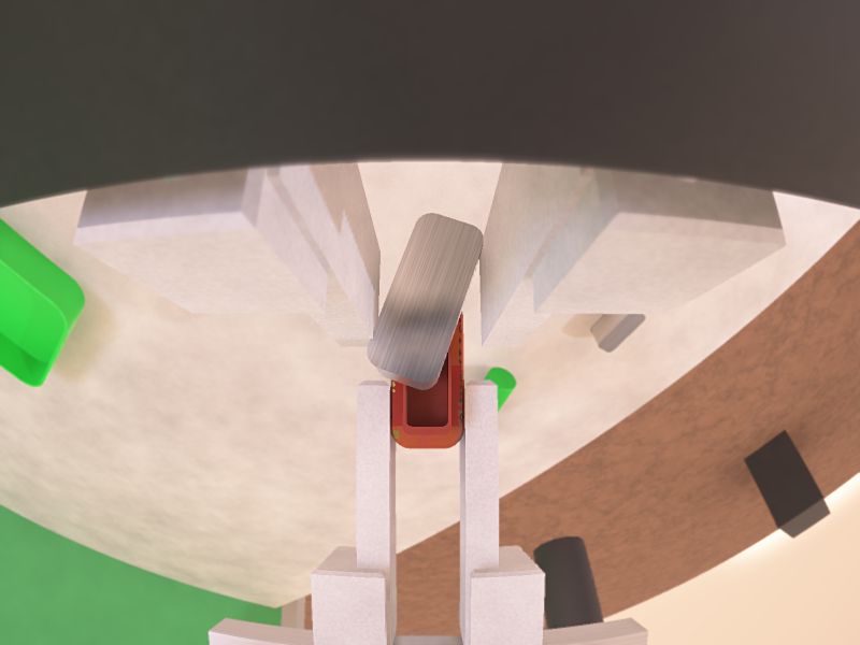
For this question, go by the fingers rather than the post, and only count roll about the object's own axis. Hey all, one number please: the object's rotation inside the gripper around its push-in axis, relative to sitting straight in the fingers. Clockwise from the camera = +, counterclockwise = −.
19.2°
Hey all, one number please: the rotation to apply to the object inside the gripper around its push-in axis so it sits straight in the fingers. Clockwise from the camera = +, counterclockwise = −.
-19.2°
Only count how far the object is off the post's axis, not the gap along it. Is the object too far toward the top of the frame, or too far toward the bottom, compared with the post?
Too far toward the top
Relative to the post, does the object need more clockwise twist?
No.
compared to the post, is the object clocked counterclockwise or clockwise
clockwise
